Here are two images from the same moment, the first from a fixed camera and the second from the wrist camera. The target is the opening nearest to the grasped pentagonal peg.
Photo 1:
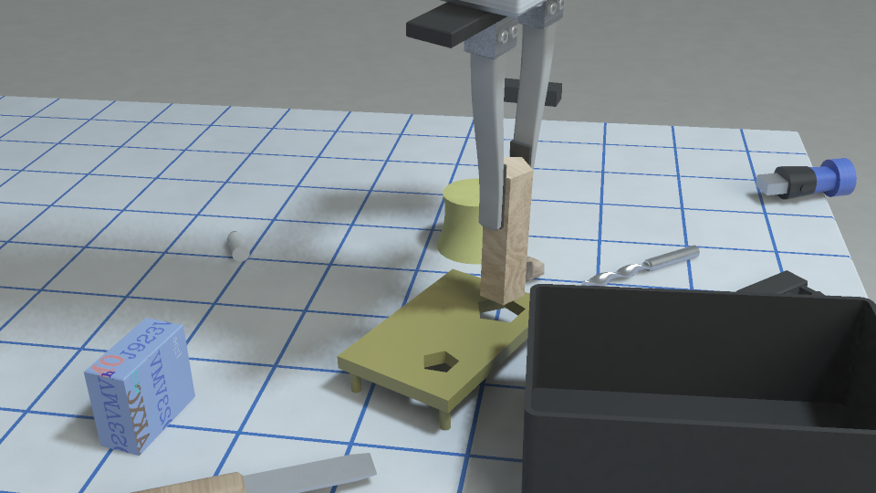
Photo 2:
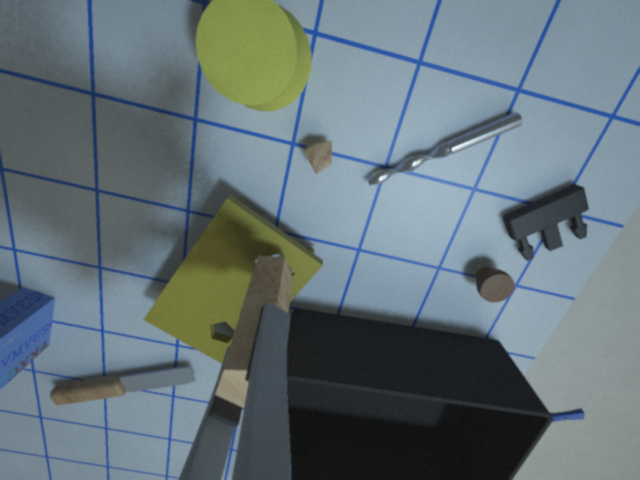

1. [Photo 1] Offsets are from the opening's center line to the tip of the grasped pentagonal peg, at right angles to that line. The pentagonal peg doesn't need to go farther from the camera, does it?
No, it doesn't.
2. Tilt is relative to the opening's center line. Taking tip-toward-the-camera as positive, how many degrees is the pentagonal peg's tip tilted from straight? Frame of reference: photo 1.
-5 degrees
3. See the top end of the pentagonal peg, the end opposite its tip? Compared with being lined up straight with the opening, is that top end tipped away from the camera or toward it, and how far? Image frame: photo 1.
Toward the camera, 5 degrees.
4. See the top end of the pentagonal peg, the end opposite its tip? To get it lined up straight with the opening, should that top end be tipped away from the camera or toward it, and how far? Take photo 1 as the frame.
Away from the camera, 5 degrees.
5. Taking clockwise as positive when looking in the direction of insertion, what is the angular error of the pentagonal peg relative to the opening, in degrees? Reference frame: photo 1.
19°
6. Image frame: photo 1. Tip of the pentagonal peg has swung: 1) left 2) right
1
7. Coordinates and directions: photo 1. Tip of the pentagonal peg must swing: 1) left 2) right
2
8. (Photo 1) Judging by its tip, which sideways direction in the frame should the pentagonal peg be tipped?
Right
